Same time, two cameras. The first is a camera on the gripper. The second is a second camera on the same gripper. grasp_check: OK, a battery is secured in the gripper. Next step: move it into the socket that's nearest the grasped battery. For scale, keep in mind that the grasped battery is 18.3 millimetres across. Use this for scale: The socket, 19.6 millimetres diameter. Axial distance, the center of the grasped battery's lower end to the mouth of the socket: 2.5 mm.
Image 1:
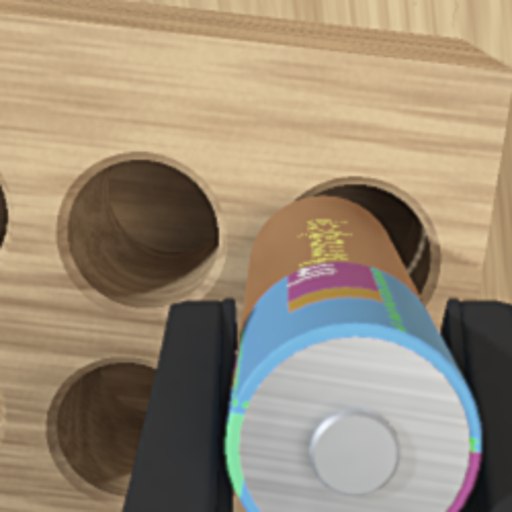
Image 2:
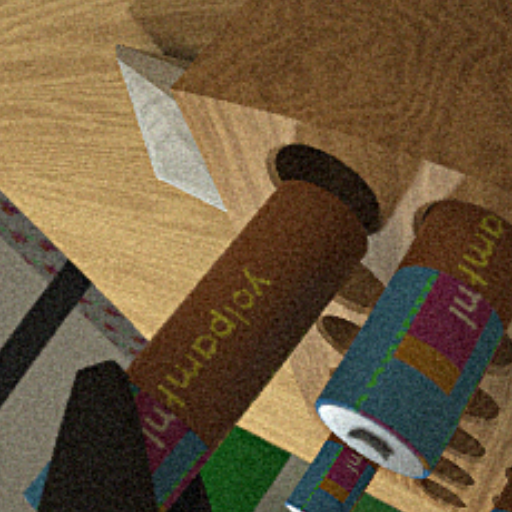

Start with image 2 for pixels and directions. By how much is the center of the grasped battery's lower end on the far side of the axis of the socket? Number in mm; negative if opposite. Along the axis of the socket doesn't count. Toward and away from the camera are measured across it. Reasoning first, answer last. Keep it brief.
Image 2: leading end at (323, 219), socket at (322, 192)
Image 1: leading end at (322, 268), socket at (354, 261)
Let g be the gap along the axis, d the offset away from image 2's camera, and s the offset to the right in image 2
s ≈ 2.5 mm
In image 2 it looks 3.8 mm out along the axis: 0.86 g + 0.51 d - 0.01 s = 3.8
In image 1 it looks 0.4 mm out along the axis: 0.25 g - 0.63 d + 0.74 s = 0.4
Solving: g = 2.5 mm, d = 3.3 mm
Final answer: +3.3
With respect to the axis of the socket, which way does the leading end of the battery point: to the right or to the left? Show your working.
Leading end at (323, 219)
30 mm back along its center line: (215, 354)
If it were straight, that would be at (226, 362)
The difference has a component of 13.6 px to the left
At about 6.51 px/mm, that's 13.6 / 6.51 = 2.1 mm
Its back end leans asin(2.1 / 30) = 4° that way, so its leading end points to the right
Final answer: right
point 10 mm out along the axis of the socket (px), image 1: (356, 282)
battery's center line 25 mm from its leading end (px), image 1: (330, 315)
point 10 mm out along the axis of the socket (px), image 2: (292, 236)
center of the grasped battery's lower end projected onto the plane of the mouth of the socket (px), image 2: (329, 208)
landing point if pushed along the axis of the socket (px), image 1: (322, 263)
